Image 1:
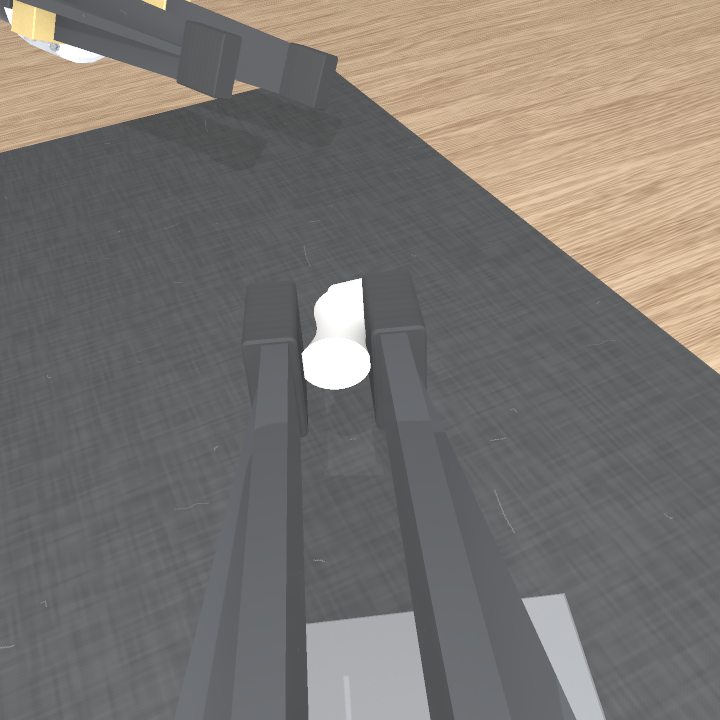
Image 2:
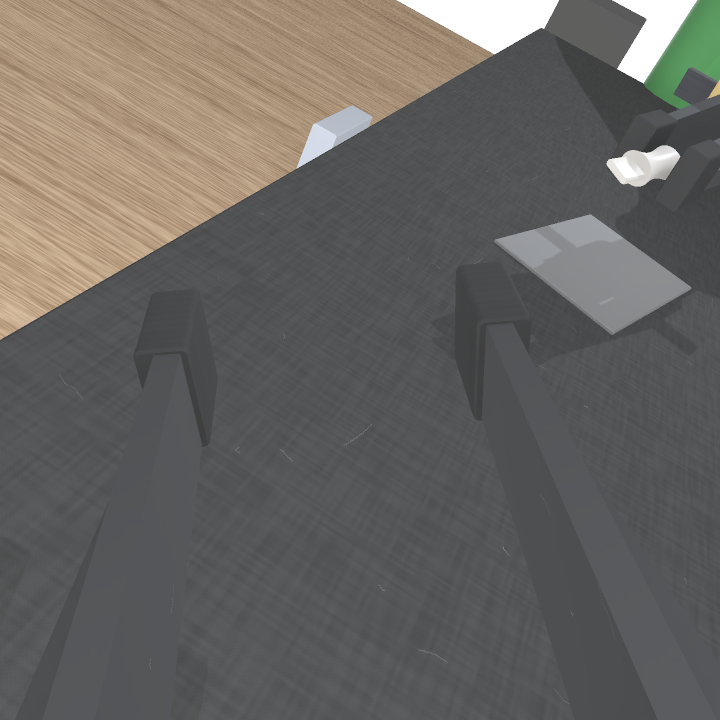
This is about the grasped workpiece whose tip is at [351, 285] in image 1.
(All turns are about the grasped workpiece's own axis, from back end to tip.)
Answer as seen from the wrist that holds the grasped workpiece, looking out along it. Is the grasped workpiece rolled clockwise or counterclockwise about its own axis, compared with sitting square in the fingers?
counterclockwise
